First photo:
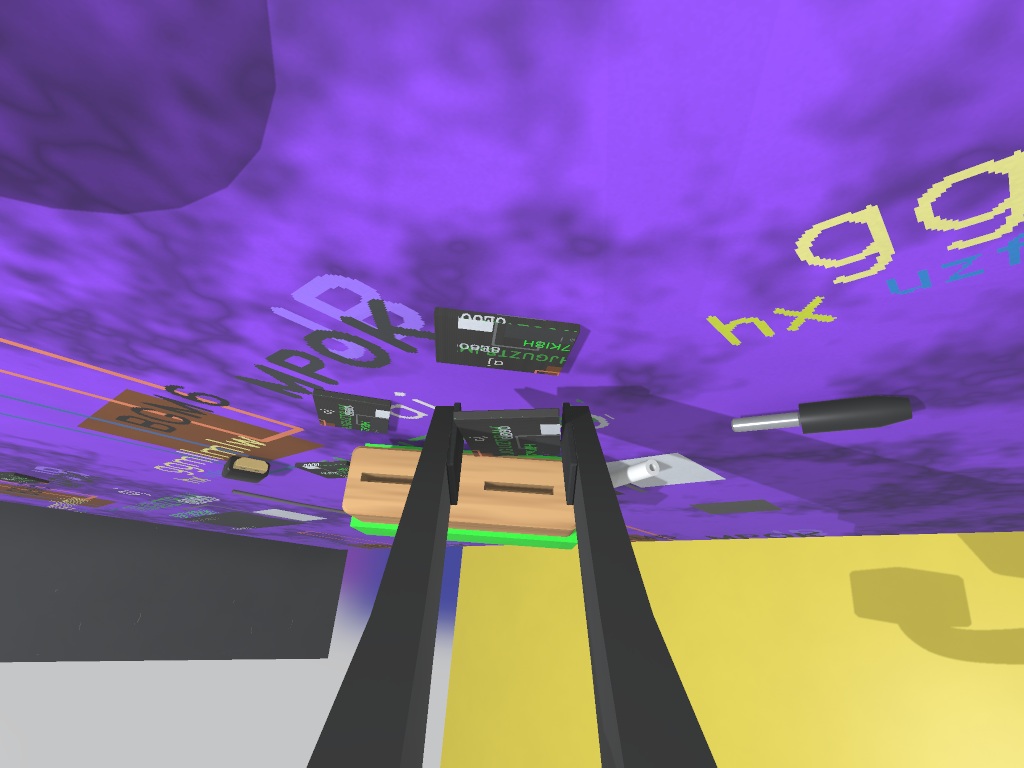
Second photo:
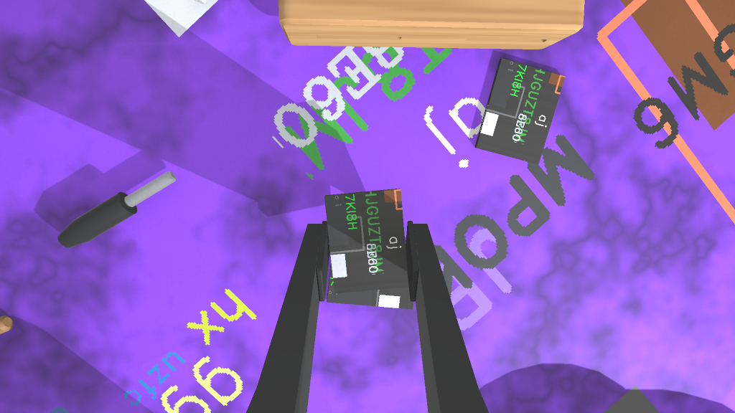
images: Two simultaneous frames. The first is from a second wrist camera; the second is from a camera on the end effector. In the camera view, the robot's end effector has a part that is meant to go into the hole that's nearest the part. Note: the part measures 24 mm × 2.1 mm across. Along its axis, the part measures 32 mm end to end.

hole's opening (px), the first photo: (518, 488)
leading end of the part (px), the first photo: (517, 452)
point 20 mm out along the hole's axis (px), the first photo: (519, 475)
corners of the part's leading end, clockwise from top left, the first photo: (475, 449), (560, 447), (560, 454), (475, 456)
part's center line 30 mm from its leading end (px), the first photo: (506, 416)
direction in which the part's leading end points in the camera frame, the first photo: [0.09, 0.39, 0.92]
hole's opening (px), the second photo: (359, 37)
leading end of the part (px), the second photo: (362, 192)
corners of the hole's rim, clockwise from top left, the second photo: (316, 35), (401, 36), (400, 39), (317, 38)
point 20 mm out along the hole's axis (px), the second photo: (359, 106)
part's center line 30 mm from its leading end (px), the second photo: (371, 283)
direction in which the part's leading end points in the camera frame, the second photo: [-0.09, -0.99, -0.13]
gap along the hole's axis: 46.4 mm
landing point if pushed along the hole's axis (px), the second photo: (362, 37)
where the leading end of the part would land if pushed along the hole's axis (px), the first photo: (516, 487)

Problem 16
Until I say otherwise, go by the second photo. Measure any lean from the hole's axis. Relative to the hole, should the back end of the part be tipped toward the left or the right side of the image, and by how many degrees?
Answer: Toward the left side, 5.2 degrees

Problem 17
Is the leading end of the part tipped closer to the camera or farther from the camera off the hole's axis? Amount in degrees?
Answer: farther, 0.1°

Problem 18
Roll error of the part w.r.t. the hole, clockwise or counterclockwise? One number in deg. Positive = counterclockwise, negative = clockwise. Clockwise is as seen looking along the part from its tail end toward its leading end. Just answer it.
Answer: +4.1

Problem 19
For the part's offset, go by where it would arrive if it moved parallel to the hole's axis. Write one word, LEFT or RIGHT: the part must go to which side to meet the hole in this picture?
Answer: LEFT

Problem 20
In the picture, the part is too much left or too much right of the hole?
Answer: Too much right

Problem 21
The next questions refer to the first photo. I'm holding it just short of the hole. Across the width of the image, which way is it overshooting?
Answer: To the left.

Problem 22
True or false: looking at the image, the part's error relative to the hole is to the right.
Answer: False
